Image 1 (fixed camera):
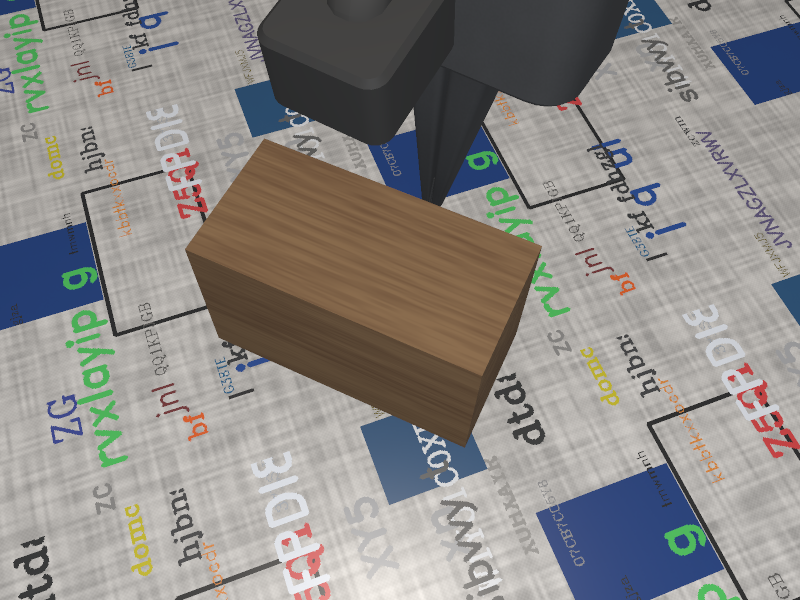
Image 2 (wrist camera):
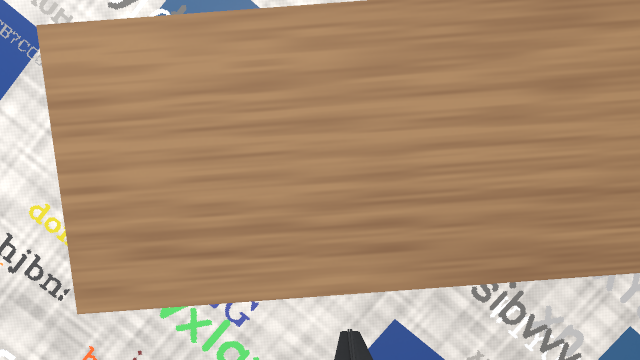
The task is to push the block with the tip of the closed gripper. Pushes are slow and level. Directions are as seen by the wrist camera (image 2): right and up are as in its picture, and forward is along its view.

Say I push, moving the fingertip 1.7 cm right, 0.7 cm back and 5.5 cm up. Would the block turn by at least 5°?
Yes

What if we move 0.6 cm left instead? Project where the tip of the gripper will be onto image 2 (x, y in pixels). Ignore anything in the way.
[330, 339]

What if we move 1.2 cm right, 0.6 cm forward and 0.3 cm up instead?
[386, 323]

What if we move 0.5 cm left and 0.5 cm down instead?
[333, 356]
